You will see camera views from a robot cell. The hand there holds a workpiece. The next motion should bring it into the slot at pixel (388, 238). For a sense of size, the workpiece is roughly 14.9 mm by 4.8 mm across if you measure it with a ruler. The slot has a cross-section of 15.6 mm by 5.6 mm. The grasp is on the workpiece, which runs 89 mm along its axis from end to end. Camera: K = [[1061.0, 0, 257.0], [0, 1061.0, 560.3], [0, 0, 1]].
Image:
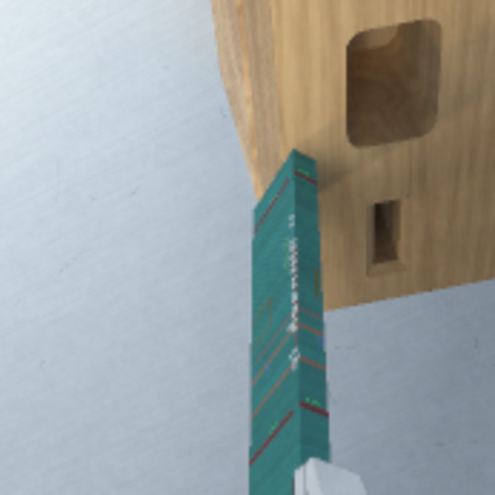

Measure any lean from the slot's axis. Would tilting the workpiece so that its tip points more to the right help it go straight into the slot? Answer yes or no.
no
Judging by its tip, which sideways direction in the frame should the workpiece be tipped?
Left
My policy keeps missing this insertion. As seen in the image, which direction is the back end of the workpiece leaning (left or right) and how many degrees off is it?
Left, 8 degrees
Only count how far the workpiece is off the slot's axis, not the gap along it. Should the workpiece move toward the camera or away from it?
away
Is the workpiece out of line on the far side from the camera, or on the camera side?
On the camera side, 22.2 mm.
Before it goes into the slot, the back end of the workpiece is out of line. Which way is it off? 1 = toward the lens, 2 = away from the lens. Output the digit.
1
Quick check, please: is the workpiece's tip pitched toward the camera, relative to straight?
No
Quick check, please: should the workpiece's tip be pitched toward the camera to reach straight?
Yes
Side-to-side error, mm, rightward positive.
-15.7 mm
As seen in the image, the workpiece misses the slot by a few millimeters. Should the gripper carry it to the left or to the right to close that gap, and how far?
To the right, 15.7 mm
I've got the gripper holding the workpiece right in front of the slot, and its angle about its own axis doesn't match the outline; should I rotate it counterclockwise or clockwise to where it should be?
Rotate it 34° counterclockwise.
